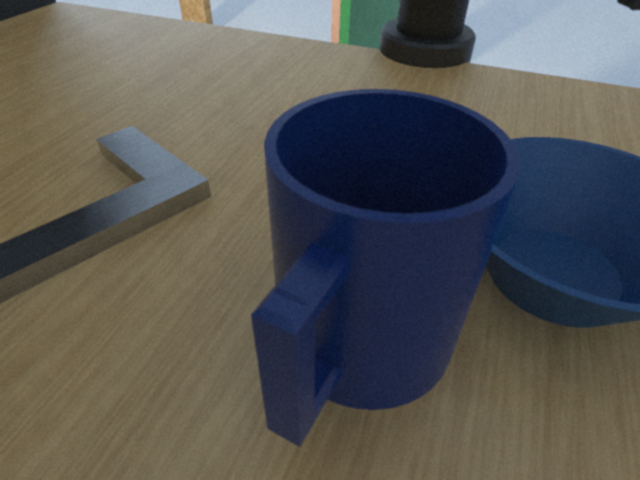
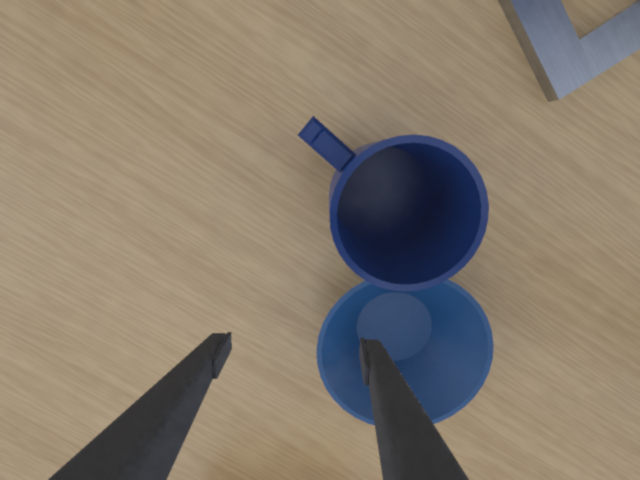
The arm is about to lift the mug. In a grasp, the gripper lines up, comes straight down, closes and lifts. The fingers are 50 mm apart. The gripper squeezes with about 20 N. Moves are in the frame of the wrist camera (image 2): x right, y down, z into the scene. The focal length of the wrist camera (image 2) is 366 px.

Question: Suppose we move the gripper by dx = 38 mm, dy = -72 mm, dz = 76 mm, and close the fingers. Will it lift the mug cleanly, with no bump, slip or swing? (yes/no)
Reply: yes
